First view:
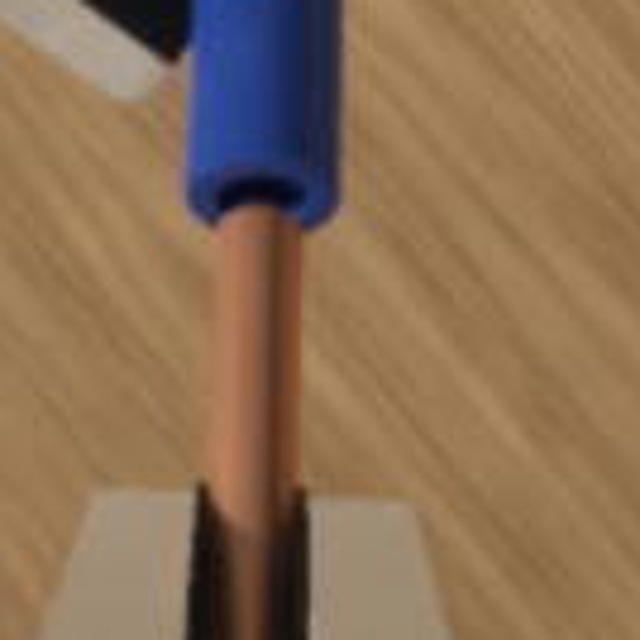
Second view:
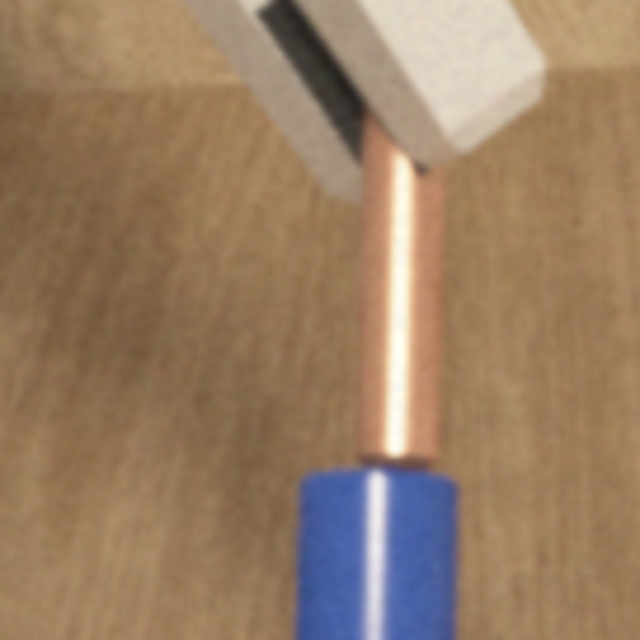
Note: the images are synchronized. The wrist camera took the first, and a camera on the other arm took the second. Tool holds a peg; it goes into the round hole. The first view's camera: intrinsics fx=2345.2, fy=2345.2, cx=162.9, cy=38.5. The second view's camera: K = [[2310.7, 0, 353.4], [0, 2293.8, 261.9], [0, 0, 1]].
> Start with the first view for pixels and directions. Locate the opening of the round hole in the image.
[262, 202]
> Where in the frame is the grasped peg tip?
[261, 219]
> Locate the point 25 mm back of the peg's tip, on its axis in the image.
[249, 575]
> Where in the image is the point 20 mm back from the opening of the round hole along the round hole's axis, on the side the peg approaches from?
[252, 479]
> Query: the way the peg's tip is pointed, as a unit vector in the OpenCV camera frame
[0.05, -0.80, 0.59]
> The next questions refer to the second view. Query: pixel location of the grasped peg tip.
[396, 469]
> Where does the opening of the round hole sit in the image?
[379, 478]
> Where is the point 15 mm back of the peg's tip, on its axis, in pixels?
[401, 247]
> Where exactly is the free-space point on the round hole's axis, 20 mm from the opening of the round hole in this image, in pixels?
[385, 182]
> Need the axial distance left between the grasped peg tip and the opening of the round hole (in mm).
1 mm
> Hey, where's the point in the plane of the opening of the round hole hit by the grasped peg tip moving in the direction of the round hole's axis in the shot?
[395, 479]
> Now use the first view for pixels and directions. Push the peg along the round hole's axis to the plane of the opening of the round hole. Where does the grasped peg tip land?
[261, 211]
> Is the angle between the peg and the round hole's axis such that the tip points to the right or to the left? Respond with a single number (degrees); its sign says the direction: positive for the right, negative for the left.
0
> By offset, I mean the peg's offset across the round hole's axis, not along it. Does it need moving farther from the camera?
No.
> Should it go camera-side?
Yes.
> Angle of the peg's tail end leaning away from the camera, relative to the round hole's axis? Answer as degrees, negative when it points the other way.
0
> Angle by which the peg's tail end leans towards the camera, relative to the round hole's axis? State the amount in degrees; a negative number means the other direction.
0
